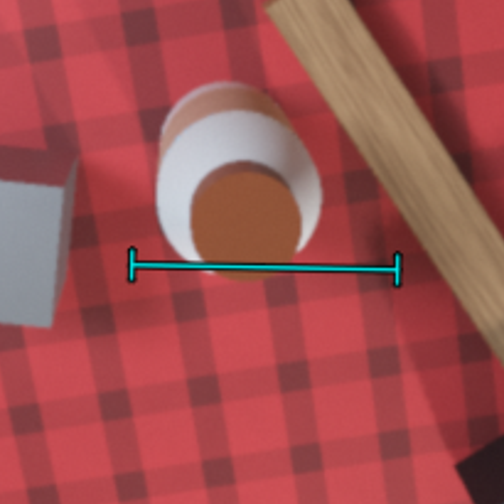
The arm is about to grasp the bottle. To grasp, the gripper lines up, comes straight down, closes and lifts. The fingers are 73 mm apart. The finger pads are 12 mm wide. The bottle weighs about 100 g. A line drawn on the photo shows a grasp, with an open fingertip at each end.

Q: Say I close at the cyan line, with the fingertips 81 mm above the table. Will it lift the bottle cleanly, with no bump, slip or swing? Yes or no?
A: No
